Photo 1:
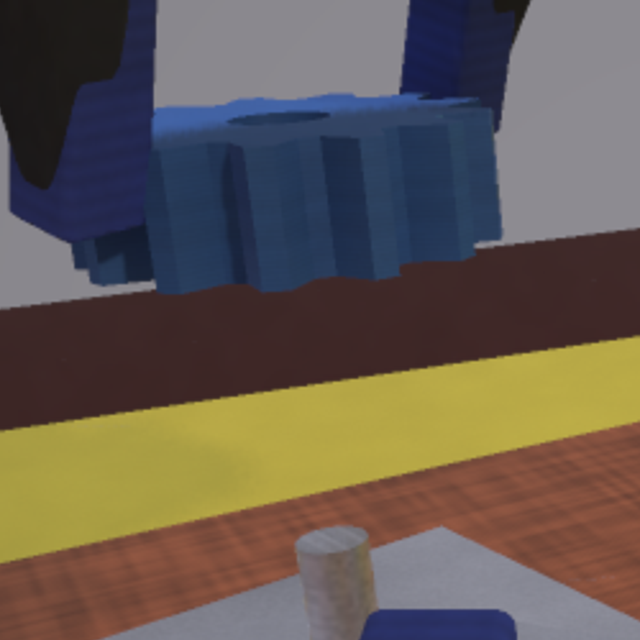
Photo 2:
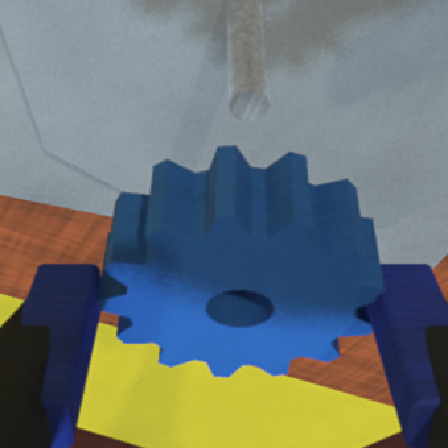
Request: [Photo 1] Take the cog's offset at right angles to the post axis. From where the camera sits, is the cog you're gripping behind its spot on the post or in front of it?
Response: Behind
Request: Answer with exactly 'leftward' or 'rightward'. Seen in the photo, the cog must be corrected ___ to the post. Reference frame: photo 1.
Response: leftward
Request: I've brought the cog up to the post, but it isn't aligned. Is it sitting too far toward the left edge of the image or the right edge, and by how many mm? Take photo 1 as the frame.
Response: The right edge, 0.6 mm
